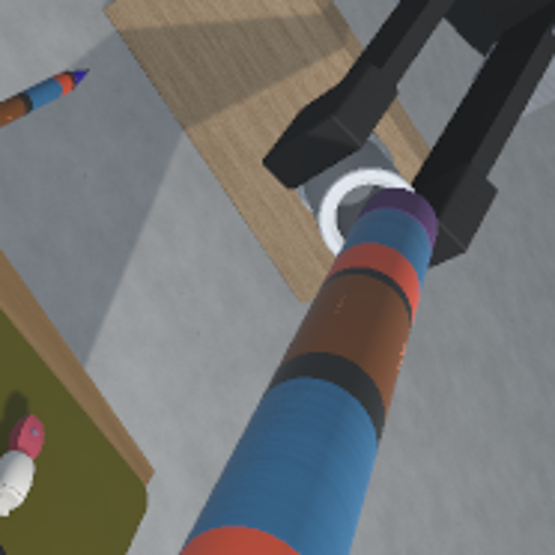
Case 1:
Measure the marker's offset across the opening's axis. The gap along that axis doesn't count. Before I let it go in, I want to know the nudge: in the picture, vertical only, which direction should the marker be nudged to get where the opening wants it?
Down
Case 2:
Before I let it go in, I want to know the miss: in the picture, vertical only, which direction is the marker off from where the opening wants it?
Up
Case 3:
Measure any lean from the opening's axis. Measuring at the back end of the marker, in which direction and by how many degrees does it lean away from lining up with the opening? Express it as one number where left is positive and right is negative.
+15°
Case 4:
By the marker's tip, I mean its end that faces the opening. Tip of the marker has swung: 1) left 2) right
2
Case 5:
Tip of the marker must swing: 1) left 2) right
1
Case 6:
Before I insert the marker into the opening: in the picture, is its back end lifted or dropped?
Dropped
